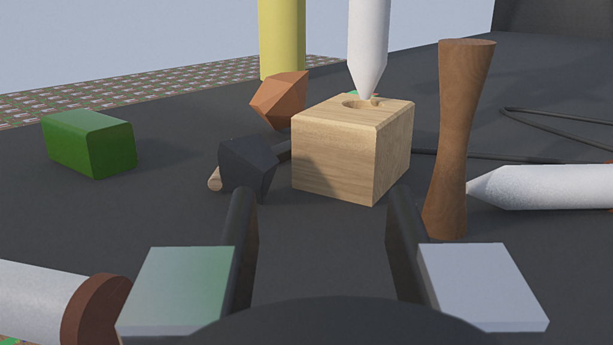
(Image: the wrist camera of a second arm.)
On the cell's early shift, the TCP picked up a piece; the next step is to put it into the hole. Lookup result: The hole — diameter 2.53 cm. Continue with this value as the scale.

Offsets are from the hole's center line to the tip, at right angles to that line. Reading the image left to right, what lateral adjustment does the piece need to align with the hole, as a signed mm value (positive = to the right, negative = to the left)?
-1.3 mm
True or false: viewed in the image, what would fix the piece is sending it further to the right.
False
